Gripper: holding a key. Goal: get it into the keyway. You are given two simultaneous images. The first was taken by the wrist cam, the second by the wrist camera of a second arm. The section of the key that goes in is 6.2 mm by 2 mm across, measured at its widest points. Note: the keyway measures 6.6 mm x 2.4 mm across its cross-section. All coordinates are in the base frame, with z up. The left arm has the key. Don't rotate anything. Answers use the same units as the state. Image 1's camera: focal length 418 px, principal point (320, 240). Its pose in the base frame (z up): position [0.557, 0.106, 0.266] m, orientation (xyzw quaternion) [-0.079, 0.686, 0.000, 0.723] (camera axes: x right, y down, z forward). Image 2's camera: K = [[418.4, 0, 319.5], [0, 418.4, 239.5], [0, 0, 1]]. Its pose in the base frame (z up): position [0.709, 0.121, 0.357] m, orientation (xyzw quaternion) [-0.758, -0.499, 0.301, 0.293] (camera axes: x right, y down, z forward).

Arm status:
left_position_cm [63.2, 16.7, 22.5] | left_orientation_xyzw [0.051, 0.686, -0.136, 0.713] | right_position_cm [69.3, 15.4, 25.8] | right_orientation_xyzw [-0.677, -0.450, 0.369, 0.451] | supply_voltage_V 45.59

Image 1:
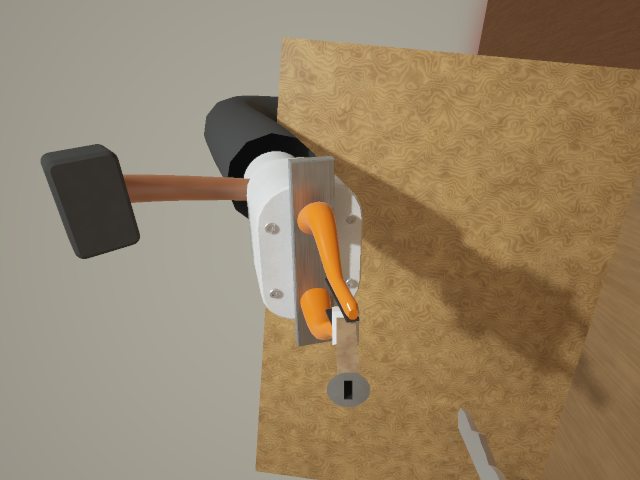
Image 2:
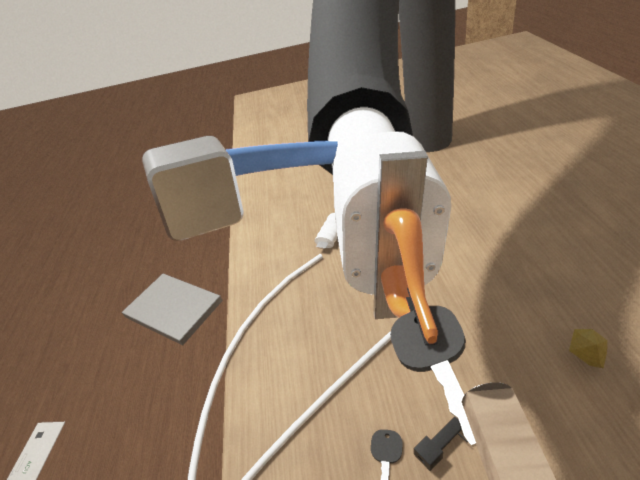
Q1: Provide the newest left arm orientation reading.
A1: [0.051, 0.686, -0.136, 0.713]

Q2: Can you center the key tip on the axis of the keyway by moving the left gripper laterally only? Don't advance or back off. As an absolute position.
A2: [63.0, 16.7, 25.6]

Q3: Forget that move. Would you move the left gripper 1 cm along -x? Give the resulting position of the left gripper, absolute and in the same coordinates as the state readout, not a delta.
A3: [62.2, 16.7, 22.5]
